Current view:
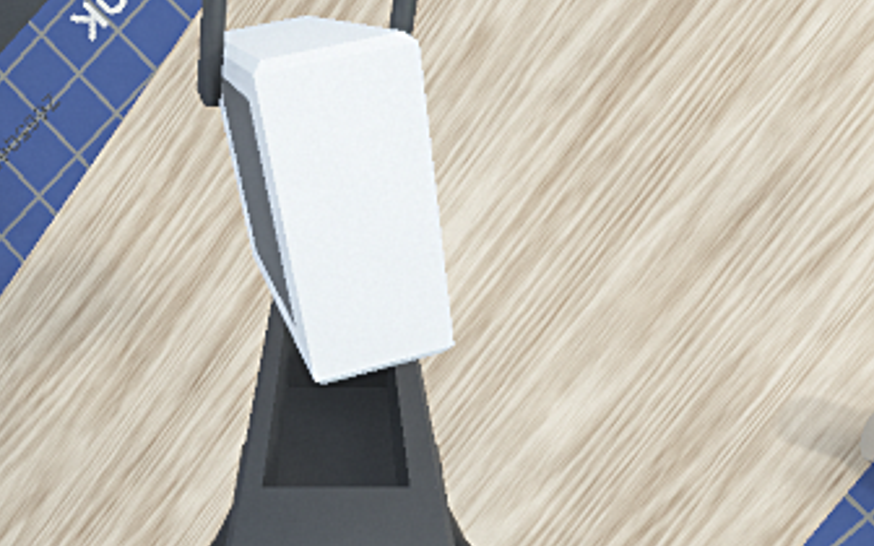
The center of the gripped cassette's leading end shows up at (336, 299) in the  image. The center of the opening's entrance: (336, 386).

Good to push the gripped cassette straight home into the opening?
No. Tilt the gripped cassette's tail end 9.3° right, pivoting on its leading end. Twist it 13.9° clockwise, as seen from its tail end. Then push it straight in.

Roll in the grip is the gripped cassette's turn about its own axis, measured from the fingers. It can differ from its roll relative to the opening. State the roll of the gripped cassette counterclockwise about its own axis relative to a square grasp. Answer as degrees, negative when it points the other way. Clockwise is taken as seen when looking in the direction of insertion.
13.8

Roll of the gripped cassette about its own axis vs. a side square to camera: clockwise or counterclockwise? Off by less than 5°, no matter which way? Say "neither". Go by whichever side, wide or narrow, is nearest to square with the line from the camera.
counterclockwise

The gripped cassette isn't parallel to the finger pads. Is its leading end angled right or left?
right

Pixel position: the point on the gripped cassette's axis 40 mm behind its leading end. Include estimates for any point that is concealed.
(290, 39)

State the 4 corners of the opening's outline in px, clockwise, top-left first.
(285, 316), (388, 316), (410, 487), (261, 487)

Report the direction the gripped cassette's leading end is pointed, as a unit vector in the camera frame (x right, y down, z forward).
[0.16, 0.89, 0.43]

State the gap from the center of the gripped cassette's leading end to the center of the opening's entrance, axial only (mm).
16 mm

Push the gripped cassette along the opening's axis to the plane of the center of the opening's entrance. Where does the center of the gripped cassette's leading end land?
(337, 387)
